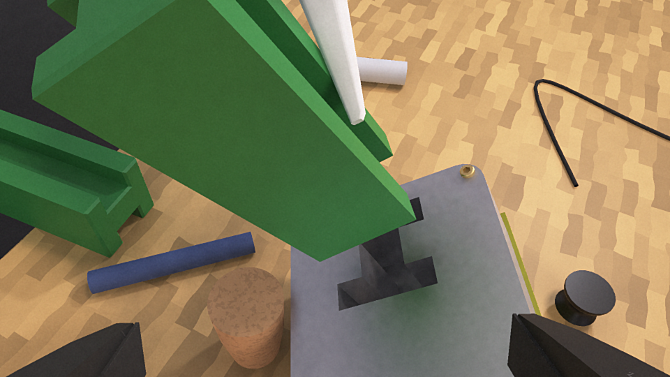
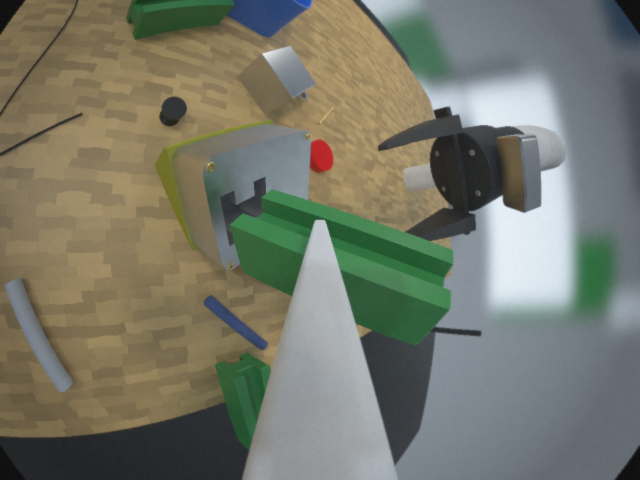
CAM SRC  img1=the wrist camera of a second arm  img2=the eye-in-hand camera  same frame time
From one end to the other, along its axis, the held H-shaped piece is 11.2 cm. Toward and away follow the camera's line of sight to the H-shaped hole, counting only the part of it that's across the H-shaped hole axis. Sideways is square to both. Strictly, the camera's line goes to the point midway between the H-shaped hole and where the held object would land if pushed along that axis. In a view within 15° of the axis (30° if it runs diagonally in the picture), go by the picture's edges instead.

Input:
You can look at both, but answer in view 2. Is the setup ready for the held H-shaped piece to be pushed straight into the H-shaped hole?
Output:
Not yet. Swing the held H-shaped piece's rear end 6 deg toward the bottom of the picture and 8 deg to the near side, pivoting on its tip. Turn it 5 deg clockwise, as seen from its rear end. Shift the held H-shaped piece 8.6 mm toward the top of the picture and 8.7 mm to the far side. Then push it straight in.
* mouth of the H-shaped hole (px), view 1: (380, 251)
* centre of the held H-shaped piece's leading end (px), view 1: (354, 197)
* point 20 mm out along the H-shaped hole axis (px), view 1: (359, 226)
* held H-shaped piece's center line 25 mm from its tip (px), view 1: (322, 169)
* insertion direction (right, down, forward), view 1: [0.45, 0.55, 0.71]
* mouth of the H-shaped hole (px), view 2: (246, 211)
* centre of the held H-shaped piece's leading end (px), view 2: (254, 230)
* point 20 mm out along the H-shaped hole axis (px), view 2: (266, 221)
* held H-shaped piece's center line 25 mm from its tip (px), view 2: (289, 244)
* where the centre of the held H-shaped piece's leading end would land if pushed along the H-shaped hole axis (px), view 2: (233, 218)
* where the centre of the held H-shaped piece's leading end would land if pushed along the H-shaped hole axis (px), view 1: (377, 226)
